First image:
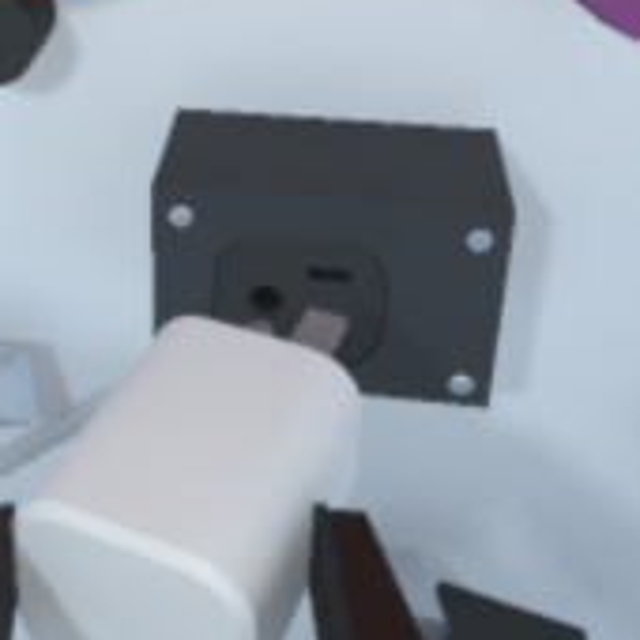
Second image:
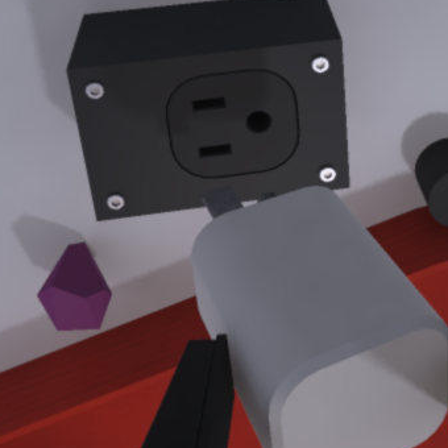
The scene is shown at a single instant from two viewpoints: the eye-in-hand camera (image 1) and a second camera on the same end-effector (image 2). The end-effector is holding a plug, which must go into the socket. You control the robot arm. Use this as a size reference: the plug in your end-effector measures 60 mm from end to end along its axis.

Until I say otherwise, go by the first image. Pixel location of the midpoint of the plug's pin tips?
(295, 339)

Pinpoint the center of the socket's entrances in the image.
(298, 302)

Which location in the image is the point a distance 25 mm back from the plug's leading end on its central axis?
(236, 438)

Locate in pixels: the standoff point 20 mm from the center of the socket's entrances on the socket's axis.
(292, 373)

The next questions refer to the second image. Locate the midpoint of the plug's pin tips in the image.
(240, 208)

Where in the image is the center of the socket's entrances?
(233, 125)

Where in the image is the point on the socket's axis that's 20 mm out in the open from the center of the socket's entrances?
(237, 172)

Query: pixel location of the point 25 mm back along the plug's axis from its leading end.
(285, 277)

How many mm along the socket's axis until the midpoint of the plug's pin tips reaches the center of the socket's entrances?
21.7 mm

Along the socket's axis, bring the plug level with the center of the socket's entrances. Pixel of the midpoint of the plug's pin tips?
(236, 154)

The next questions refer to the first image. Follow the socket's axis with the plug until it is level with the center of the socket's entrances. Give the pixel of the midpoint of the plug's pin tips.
(301, 265)

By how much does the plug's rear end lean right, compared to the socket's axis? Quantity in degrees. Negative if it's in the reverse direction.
-16.9

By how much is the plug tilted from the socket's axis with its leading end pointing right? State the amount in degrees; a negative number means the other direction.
16.9

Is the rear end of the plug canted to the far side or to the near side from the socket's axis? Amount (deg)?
0.6 degrees to the far side

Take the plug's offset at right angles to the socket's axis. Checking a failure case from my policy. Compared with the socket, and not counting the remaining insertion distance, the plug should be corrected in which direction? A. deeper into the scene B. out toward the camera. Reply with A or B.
A

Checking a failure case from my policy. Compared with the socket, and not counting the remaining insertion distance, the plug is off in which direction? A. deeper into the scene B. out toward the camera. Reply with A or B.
B

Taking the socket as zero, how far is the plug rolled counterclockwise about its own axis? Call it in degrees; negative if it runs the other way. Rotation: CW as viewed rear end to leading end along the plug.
0.0

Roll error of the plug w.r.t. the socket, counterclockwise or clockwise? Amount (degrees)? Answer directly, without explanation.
0.0 degrees
